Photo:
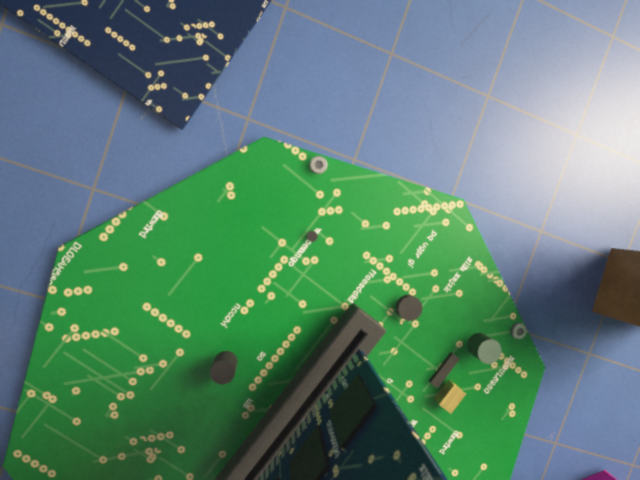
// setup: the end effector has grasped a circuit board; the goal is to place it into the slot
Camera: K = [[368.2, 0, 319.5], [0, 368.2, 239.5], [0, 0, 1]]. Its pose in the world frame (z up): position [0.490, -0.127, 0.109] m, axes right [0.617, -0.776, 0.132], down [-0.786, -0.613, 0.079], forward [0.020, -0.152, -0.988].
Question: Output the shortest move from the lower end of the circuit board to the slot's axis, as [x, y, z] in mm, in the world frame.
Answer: [2.9, -0.5, 0.0]
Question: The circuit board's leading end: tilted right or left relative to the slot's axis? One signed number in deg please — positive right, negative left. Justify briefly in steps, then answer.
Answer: Leading end at [292, 438]
10 mm back along its center line: [294, 467]
If it were straight, that would be at [294, 467]
The difference has a component of 0.1 px right
At about 4.68 px/mm, that's 0.1 / 4.68 = 0.0 mm
Its rear end leans asin(0.0 / 10) = 0° that way
So: 0
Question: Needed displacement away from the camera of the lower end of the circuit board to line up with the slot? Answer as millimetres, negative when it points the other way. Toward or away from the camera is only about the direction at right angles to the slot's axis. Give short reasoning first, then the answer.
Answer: Leading end at [292, 438], slot at [299, 415]
Gap along the axis ≈ 6.9 mm
Pushed straight in, it lands at [290, 422]
Its miss has a component of 6.2 px away from the camera
Scale that way ≈ 3.64 px/mm
Offset = 6.2 / 3.64 = 1.7 mm
So: -1.7
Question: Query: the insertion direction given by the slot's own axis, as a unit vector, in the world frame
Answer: [0.00, 0.00, -1.00]
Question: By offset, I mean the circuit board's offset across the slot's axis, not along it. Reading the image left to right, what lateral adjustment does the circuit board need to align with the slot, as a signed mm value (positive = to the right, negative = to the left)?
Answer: +2.4 mm
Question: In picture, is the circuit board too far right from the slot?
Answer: No
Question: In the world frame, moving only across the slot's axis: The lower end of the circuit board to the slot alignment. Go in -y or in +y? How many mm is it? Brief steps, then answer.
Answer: Move right ≈ 2.4 mm, along [0.70, -0.71, 0.00]
Move away from the camera ≈ -1.7 mm, along [-0.71, -0.70, 0.00]
y: 2.4 × -0.71 + -1.7 × -0.7 = -0.5 mm
So: -y, 0.5 mm
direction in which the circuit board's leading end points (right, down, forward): [-0.13, -0.08, 0.99]
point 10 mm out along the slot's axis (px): [302, 438]
